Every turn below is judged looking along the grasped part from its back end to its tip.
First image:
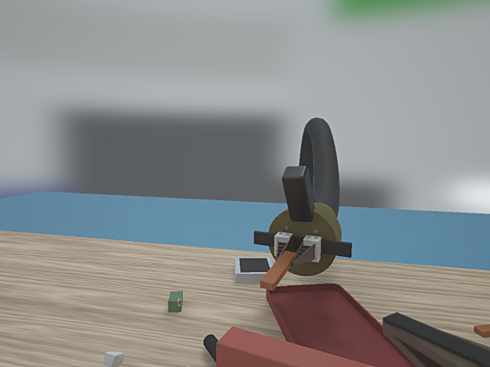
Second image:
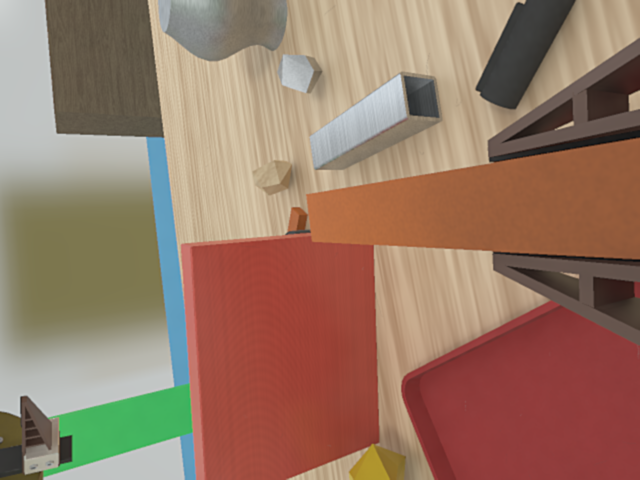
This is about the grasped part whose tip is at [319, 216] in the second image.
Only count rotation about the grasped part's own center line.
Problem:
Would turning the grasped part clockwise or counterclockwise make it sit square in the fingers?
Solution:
Clockwise
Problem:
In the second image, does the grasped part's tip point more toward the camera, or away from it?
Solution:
Away
